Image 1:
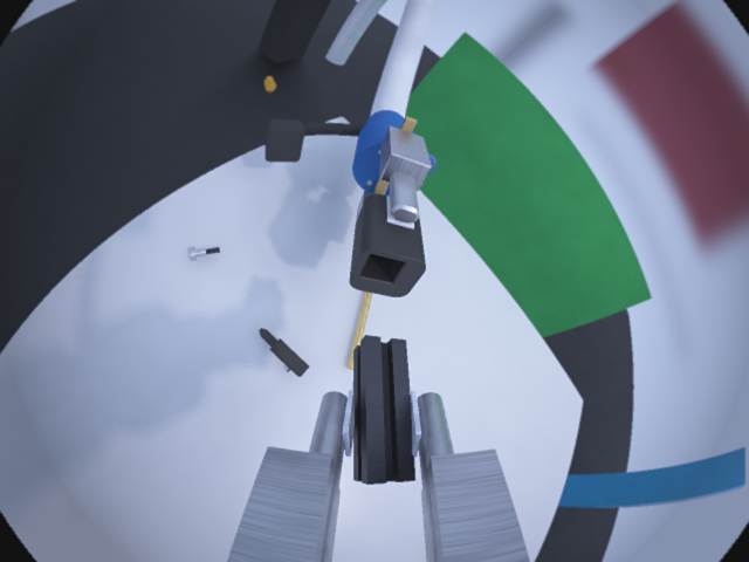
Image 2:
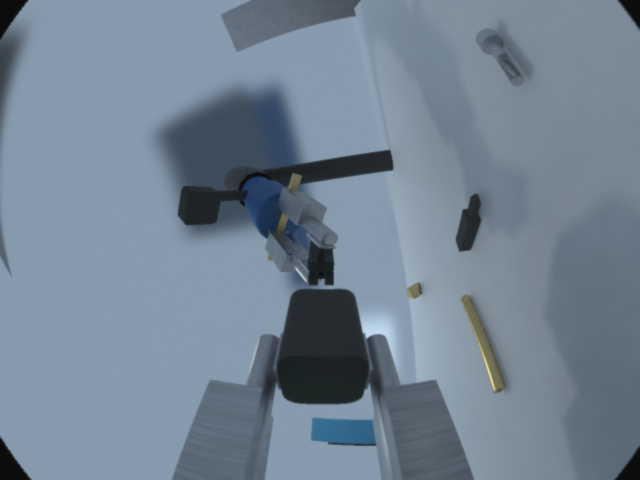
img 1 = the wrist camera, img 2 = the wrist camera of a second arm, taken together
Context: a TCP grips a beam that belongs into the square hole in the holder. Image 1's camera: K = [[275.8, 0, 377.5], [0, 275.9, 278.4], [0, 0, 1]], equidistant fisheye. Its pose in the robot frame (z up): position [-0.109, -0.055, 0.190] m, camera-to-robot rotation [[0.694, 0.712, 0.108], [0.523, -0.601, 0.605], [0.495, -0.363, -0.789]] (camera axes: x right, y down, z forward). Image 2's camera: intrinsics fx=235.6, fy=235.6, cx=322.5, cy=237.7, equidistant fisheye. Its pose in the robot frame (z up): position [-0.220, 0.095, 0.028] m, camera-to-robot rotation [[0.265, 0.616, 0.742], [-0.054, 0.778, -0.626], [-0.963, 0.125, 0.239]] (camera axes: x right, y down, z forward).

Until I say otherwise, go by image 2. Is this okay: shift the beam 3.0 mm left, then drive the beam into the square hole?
Not yet. Swing the beam's back end 3° closer to the camera, pivoting on its tip. Then make that move, and push it straight in.
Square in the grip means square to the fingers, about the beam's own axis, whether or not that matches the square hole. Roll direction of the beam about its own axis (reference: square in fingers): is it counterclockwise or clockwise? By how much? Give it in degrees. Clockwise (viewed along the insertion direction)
Clockwise, 20°
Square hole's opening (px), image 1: (381,270)
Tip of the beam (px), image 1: (378,345)
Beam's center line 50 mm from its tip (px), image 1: (382,450)
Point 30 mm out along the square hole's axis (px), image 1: (381,316)
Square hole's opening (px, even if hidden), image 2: (315,309)
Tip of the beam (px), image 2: (321,274)
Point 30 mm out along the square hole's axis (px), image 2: (316,283)
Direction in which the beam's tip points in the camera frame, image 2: [0.00, 0.30, -0.96]
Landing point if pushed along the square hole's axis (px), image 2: (320,309)
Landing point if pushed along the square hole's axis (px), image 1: (380,273)
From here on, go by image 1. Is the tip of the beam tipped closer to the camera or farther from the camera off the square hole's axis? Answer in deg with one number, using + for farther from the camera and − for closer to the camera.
-1
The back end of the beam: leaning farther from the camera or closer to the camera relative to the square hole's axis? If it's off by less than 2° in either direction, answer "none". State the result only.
none
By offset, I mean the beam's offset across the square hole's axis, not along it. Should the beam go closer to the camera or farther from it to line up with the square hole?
Closer
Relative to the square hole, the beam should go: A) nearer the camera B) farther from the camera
A
